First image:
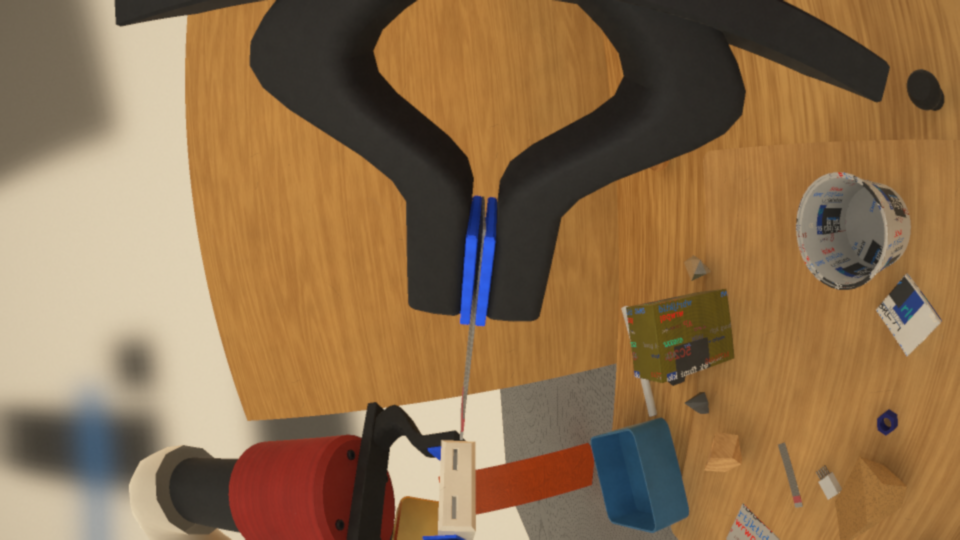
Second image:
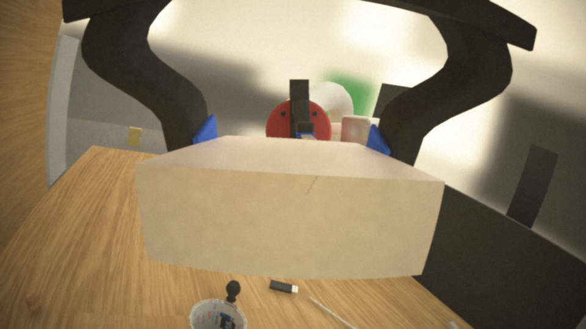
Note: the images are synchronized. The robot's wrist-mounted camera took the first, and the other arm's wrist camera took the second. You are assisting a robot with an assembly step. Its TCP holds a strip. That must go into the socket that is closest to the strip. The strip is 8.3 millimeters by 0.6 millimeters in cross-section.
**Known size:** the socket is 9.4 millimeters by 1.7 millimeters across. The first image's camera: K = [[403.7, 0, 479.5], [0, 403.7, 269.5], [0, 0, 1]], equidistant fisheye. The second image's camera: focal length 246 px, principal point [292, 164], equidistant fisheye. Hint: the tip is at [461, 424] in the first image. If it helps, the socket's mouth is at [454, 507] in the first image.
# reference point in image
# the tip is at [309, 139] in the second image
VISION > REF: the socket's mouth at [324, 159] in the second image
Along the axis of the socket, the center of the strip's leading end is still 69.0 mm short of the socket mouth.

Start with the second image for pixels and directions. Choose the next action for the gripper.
It's lined up and straight, so guide it straight in.
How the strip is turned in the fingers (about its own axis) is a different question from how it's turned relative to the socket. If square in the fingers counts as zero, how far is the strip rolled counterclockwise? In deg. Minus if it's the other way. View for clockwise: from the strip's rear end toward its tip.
+4
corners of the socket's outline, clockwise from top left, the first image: [452, 495], [456, 496], [456, 519], [451, 518]
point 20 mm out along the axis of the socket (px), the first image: [455, 491]
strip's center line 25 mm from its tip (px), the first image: [468, 359]
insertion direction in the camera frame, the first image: [-0.08, 0.77, 0.64]
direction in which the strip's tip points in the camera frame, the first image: [-0.08, 0.77, 0.64]
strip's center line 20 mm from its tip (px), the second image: [307, 137]
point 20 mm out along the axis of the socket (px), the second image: [318, 150]
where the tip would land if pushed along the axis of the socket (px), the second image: [325, 159]
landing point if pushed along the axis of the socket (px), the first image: [454, 507]
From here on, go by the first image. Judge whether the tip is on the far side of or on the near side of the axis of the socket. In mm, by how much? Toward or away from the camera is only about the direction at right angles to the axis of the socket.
near side, 0.1 mm
